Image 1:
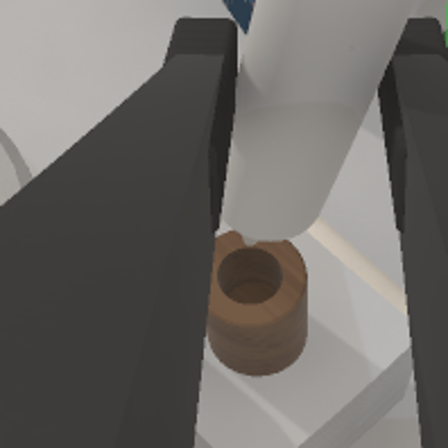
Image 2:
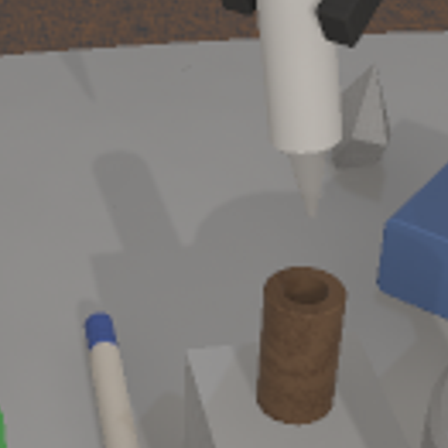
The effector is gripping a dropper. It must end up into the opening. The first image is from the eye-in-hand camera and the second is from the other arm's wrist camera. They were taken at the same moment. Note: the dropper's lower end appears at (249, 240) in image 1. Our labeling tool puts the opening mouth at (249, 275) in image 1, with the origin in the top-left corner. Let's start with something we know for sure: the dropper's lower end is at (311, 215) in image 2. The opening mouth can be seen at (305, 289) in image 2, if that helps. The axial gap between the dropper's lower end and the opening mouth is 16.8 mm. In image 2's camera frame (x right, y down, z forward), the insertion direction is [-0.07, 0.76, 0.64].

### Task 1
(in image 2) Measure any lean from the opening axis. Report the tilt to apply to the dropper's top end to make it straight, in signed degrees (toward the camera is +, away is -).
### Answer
+4°
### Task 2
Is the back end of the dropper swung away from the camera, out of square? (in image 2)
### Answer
Yes
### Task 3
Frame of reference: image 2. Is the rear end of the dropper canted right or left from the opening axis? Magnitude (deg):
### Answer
9 deg left
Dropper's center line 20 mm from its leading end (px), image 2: (304, 120)
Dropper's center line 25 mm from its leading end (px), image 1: (278, 162)
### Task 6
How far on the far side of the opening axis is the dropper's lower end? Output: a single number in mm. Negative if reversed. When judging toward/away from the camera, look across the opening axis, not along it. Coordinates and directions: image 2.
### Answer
1.3
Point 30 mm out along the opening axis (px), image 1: (239, 193)
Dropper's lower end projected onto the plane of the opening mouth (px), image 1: (254, 282)
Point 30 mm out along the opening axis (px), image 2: (318, 160)
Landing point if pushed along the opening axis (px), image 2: (304, 285)
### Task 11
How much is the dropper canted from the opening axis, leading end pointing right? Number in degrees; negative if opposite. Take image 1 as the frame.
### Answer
-10
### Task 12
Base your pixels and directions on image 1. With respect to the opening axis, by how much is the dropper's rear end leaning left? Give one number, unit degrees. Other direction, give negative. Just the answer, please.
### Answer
-10
